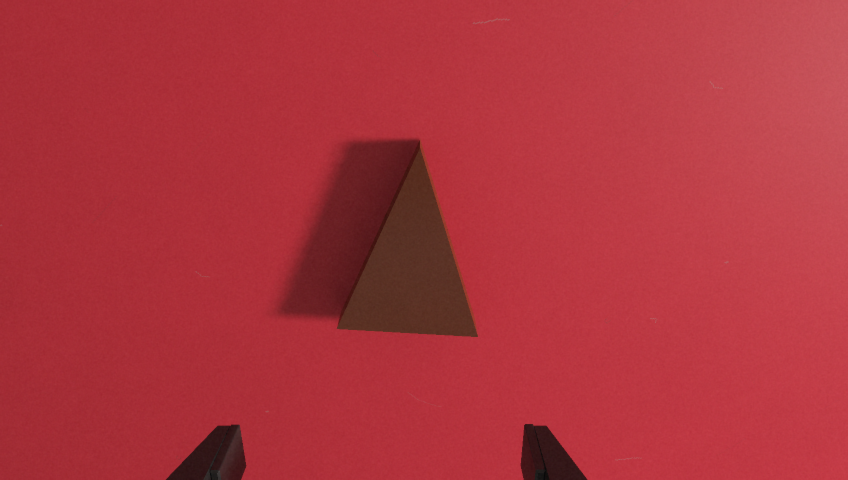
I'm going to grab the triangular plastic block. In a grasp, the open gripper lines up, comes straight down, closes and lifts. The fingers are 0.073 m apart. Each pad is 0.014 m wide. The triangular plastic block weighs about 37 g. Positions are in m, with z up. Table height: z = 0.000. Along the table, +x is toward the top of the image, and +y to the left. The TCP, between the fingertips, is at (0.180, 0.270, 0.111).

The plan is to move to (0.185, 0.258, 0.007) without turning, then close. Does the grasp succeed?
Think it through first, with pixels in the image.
Open fingertips: (339, 262) and (507, 262)
Their height above the table: 0.007 m
Way in: clear.
The fingers overlap it by 0.009 m from their tips.
Width at the pads: 0.043 m
Once gripped, the pads press on it about 20° from head-on.
Weight: about 37 g
Center of mass: (411, 268), 0.003 m horizontally from the middle of where it's gripped
The pads can hold that.
Answer: Yes.

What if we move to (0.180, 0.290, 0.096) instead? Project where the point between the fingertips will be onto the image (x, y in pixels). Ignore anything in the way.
(314, 406)

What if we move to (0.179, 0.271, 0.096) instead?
(381, 411)

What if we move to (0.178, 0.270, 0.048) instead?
(394, 325)
